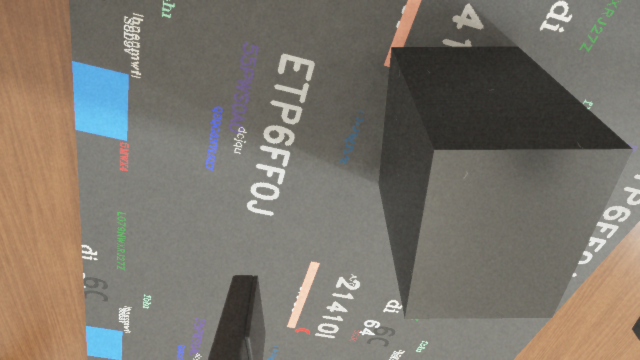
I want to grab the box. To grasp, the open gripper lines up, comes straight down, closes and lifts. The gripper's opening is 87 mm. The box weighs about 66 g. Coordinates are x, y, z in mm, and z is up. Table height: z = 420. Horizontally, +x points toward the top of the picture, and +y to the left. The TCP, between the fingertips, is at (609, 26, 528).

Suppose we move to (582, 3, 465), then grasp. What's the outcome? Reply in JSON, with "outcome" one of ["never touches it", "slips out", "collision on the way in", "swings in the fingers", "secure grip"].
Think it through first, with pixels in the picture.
Open fingertips: (345, 216) and (575, 213)
Their height above the table: 45 mm
Way in: clear.
The fingers overlap it by 33 mm from their tips.
Width at the pads: 49 mm
Once gripped, the pads press on it head-on.
Weight: about 66 g
Center of mass: (465, 172), 15 mm horizontally from the middle of where it's gripped
The pads can hold that.
Answer: {"outcome": "secure grip"}

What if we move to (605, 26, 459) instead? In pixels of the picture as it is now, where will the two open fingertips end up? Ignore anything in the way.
(282, 155) and (524, 152)
